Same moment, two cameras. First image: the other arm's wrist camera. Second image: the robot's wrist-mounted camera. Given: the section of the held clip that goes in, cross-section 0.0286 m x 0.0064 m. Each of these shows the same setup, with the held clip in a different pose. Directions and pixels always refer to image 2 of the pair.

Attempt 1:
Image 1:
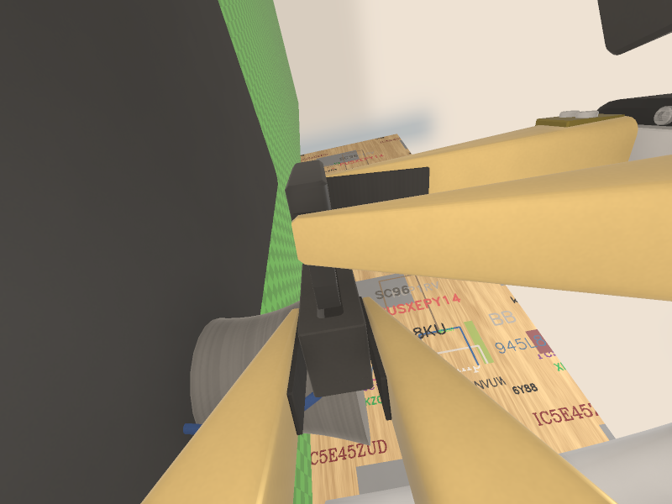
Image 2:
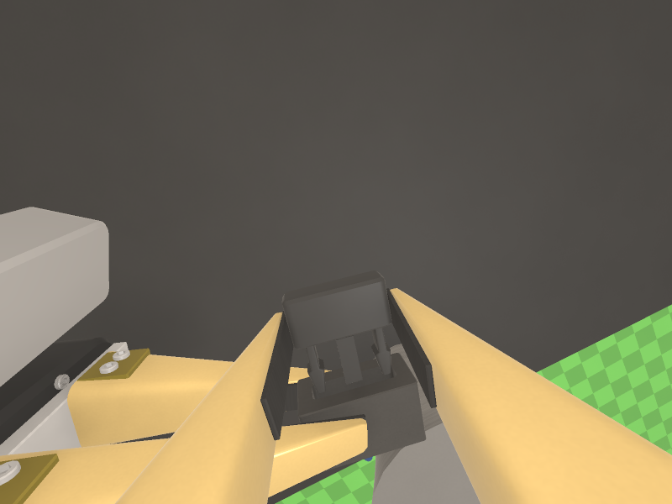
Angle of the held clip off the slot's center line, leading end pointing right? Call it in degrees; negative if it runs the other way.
0
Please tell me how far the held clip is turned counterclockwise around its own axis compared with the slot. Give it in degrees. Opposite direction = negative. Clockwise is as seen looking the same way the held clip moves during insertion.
0
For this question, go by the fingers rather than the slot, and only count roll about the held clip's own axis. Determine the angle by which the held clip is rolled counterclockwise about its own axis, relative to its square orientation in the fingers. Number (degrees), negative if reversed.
6
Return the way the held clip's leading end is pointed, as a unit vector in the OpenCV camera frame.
[0.20, 0.94, 0.26]

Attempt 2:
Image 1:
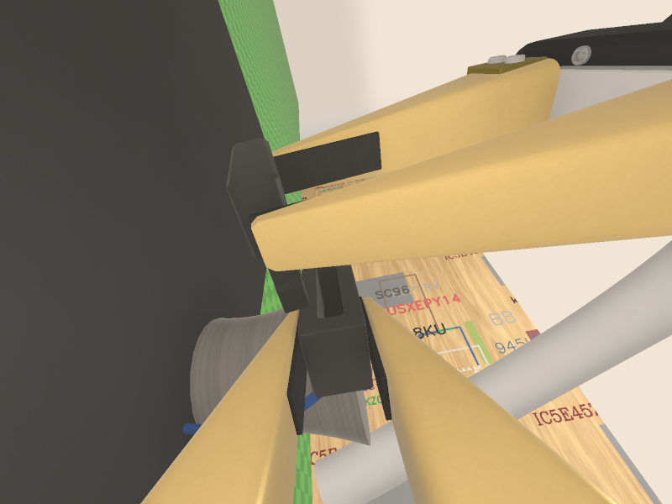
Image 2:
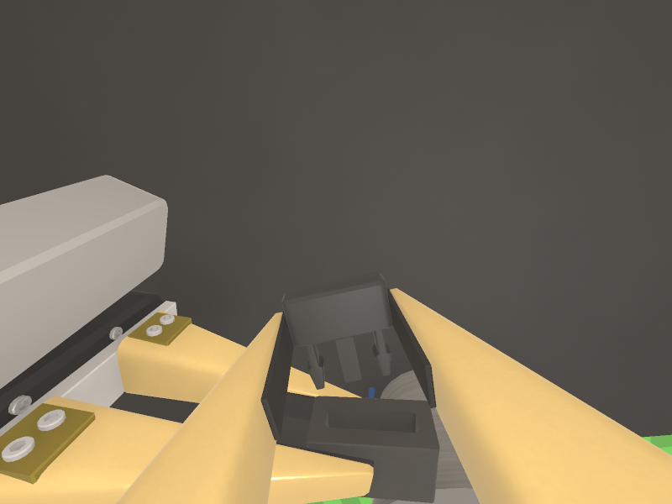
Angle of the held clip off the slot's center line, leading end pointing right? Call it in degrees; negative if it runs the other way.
8
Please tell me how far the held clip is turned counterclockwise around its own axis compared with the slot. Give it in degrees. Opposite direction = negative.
10
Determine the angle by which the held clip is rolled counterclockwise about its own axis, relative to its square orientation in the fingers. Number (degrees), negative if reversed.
0
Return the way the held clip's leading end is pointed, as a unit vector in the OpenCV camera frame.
[0.20, 0.94, 0.29]

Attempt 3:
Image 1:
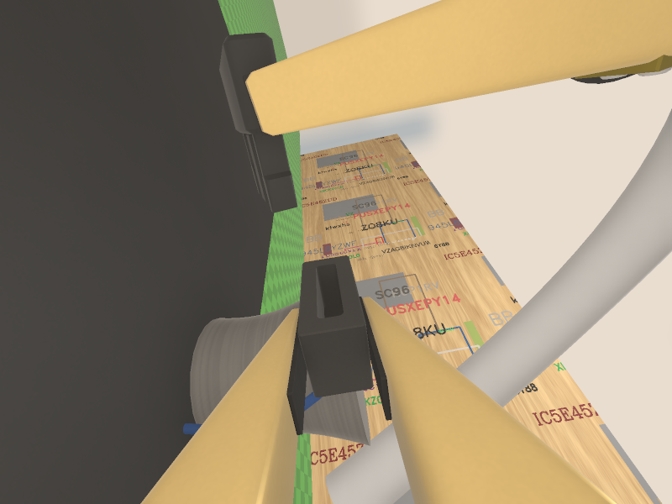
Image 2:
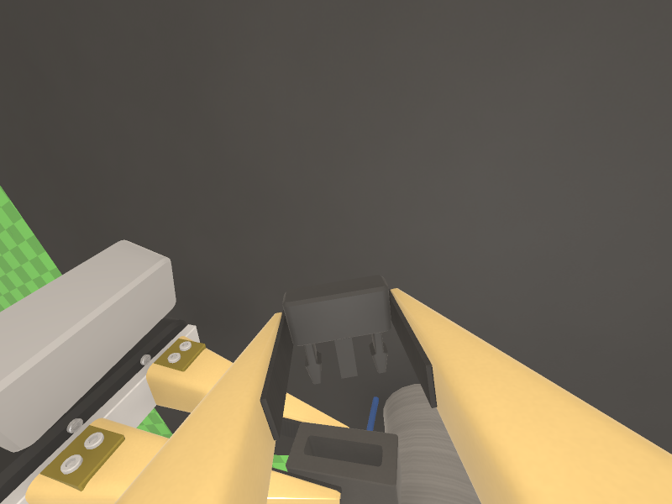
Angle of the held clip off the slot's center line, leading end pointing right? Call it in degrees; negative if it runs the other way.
0
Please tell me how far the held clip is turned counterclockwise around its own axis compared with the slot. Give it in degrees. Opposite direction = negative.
18
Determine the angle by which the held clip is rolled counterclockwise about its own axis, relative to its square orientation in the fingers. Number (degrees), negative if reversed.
0
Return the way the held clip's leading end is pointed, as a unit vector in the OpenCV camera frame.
[0.15, 0.90, 0.40]

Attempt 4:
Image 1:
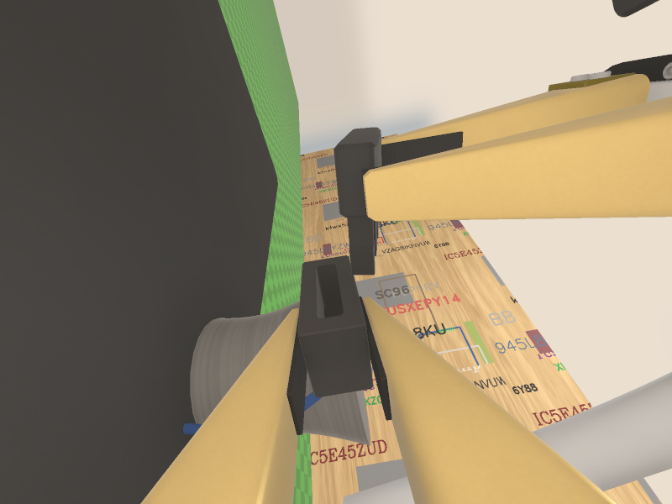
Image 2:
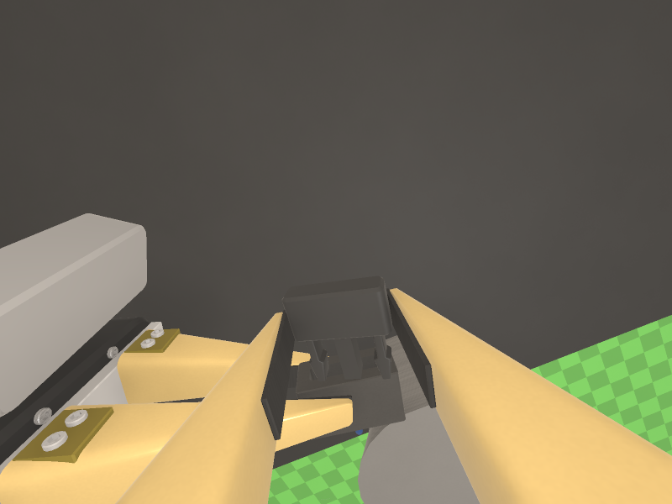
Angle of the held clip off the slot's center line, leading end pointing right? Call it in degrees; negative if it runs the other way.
2
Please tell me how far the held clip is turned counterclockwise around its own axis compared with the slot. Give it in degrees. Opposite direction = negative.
-14
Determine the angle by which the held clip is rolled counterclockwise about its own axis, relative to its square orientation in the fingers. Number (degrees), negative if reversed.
-14
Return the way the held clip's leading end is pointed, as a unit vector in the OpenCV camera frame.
[0.23, 0.91, 0.34]
